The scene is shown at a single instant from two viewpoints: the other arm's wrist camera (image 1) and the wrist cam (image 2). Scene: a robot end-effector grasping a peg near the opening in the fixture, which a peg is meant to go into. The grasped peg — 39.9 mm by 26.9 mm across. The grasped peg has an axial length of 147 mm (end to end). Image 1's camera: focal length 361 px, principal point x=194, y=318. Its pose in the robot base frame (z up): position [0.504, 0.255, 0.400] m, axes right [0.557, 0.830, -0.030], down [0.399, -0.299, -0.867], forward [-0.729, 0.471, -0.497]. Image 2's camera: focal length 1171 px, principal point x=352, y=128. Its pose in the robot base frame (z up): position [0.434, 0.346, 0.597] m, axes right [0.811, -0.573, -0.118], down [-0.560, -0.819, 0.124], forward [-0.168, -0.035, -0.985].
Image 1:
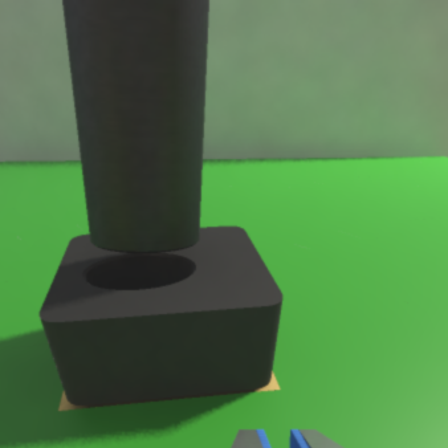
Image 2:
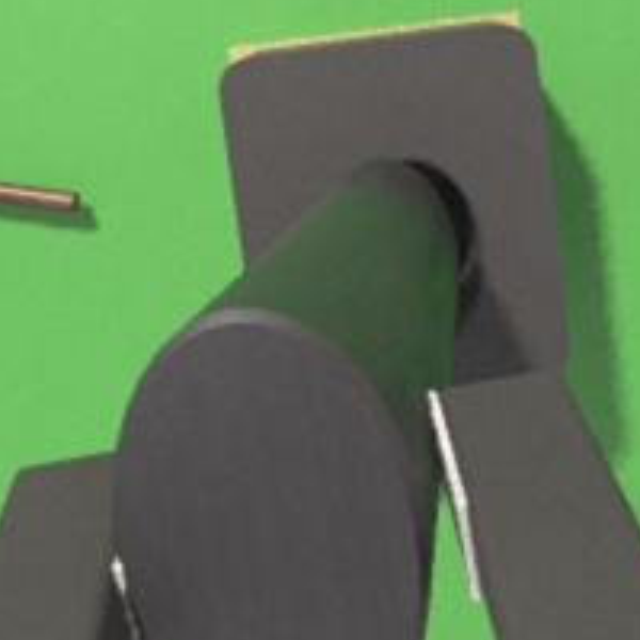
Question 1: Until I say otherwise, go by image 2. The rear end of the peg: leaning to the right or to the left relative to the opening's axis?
left
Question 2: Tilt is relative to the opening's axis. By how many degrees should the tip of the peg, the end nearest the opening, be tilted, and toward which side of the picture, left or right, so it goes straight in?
5° to the left
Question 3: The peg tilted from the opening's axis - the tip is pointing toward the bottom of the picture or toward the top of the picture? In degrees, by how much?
down, 3 deg
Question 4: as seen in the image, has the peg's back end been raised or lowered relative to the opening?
it's been raised.
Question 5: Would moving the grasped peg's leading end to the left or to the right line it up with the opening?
right
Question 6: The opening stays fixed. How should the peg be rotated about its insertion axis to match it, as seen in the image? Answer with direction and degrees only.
clockwise 3 degrees
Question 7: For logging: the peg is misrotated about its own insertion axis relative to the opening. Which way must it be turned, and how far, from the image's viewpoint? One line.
clockwise 3 degrees
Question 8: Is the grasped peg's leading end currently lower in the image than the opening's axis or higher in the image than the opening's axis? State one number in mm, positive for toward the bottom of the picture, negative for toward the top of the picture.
-2.3
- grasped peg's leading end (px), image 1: x=145, y=241
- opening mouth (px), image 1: x=139, y=269
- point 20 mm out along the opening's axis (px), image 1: x=133, y=217
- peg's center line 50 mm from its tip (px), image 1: x=140, y=79
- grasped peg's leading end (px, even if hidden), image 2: x=392, y=252
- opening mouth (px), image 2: x=418, y=254
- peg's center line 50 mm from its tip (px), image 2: x=371, y=303
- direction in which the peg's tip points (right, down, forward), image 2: [0.11, -0.06, 0.99]
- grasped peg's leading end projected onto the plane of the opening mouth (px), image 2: x=392, y=244
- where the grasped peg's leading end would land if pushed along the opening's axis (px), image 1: x=148, y=262
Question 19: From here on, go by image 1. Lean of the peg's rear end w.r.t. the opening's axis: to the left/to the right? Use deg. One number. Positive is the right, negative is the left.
+4
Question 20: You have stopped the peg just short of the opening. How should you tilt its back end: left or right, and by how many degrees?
Left, 4°
